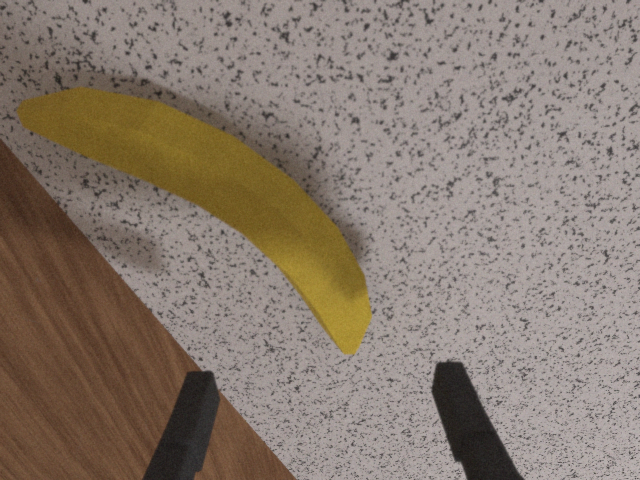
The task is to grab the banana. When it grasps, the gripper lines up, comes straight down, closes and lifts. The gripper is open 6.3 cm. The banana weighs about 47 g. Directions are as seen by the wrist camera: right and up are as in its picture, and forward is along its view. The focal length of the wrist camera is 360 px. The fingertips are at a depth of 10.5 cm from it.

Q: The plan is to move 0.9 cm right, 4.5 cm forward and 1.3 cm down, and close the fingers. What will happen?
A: The fingers miss it, and close on air.

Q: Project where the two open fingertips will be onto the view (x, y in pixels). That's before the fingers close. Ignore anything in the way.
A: (268, 372) and (419, 366)
